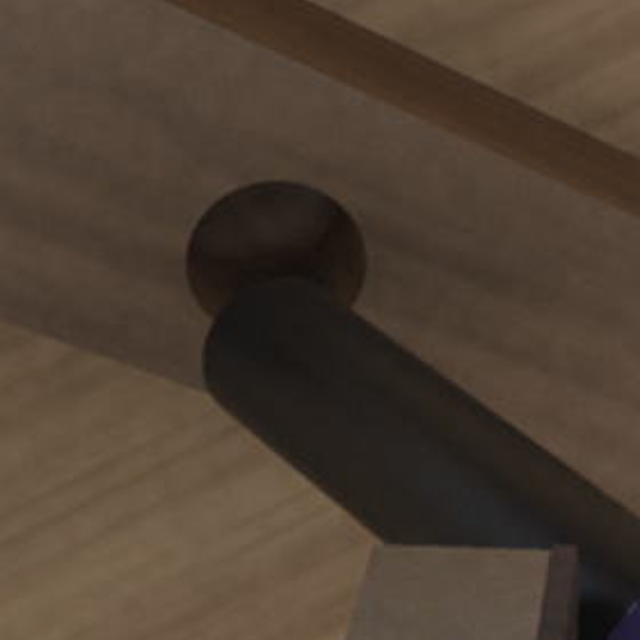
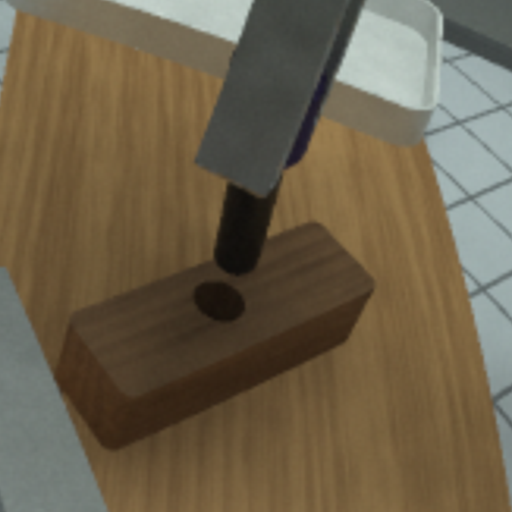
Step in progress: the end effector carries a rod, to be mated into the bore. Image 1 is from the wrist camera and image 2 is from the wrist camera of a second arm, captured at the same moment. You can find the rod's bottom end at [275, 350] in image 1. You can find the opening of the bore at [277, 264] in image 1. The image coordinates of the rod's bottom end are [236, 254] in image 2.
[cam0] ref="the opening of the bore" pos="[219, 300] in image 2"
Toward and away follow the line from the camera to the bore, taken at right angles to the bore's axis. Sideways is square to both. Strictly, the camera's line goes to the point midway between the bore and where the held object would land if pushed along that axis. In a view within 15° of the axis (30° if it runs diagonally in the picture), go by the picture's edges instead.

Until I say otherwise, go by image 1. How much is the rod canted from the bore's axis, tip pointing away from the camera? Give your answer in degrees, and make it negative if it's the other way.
-5

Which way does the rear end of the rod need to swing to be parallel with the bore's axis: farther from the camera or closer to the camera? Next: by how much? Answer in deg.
5 degrees closer

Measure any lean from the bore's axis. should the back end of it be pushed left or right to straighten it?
left

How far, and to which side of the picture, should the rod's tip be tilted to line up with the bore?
20° to the right
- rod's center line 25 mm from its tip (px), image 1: [415, 459]
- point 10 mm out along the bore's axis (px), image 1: [291, 304]
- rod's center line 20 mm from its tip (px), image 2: [244, 222]
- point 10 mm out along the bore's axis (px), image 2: [227, 279]
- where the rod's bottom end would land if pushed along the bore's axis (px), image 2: [220, 294]
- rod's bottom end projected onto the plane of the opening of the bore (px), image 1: [250, 271]

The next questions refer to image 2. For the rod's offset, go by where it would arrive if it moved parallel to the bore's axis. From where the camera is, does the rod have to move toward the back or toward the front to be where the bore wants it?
front
